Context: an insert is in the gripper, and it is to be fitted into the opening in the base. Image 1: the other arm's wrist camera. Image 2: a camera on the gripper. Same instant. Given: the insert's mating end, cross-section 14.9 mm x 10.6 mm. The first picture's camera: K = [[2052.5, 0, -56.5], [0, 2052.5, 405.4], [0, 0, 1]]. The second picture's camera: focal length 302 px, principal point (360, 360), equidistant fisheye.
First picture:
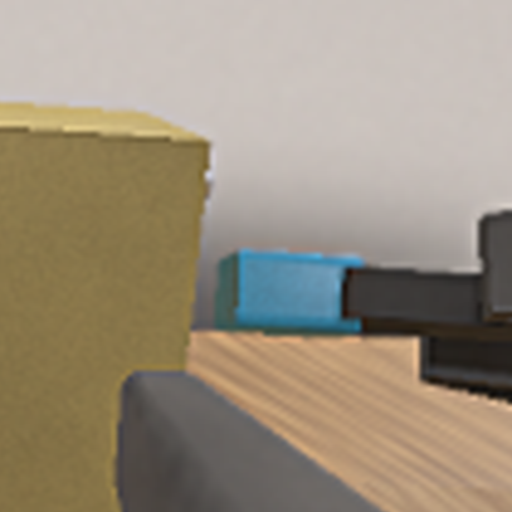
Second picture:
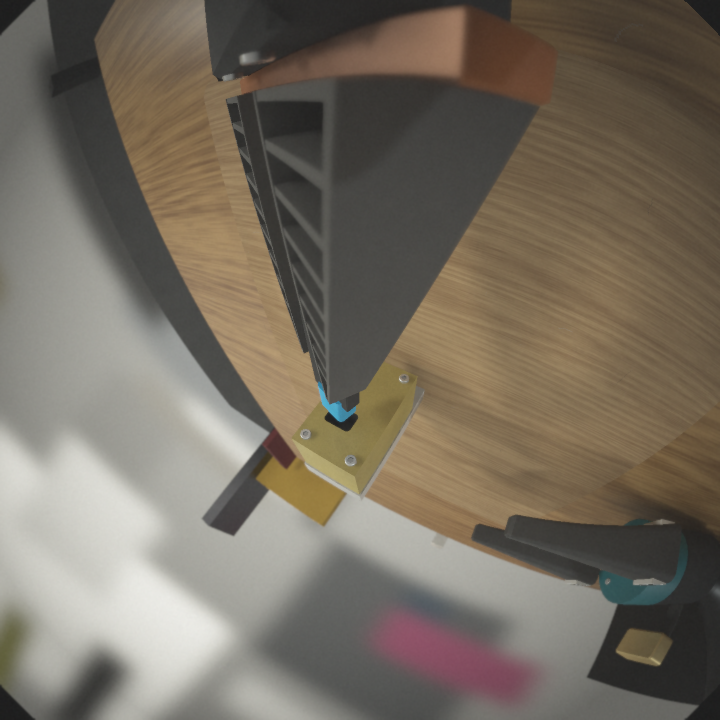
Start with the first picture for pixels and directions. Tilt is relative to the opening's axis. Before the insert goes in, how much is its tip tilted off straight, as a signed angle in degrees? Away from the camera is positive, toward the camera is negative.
+3°
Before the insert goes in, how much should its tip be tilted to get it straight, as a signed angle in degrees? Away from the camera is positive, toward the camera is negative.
-3°
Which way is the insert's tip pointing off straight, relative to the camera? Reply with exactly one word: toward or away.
away
